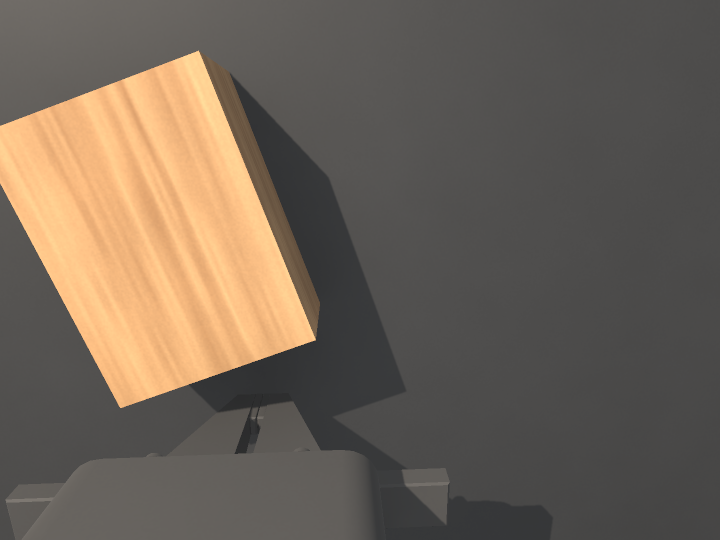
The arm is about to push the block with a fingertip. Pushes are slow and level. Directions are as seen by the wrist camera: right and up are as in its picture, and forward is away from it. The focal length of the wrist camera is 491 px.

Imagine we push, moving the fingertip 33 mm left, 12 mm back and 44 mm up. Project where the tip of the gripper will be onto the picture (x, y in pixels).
[152, 271]

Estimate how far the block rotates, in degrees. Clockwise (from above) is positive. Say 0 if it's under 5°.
24

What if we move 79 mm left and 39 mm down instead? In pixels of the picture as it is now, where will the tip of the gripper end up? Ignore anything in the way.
[30, 515]
